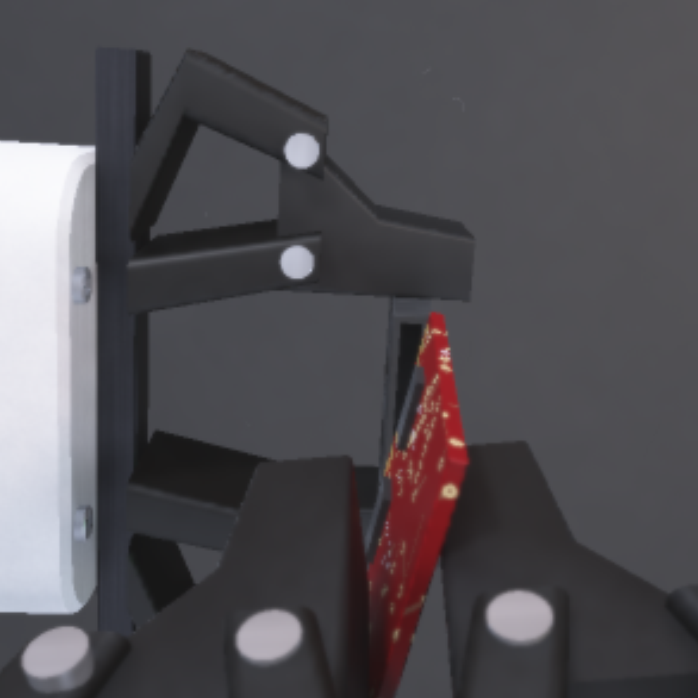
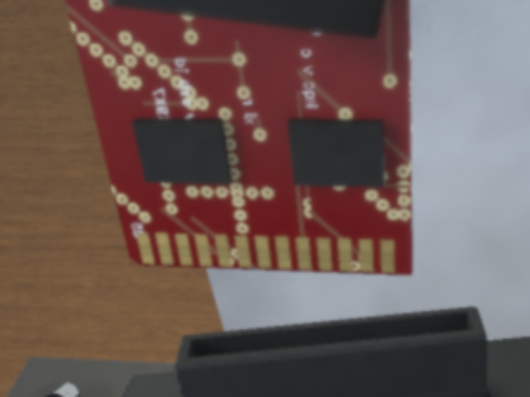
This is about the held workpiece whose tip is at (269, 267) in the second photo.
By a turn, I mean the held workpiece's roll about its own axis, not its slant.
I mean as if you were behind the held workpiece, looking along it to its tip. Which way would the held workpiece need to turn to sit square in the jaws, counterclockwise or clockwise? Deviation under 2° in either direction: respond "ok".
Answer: counterclockwise

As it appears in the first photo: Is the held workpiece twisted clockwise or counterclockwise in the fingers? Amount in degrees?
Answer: clockwise, 20°
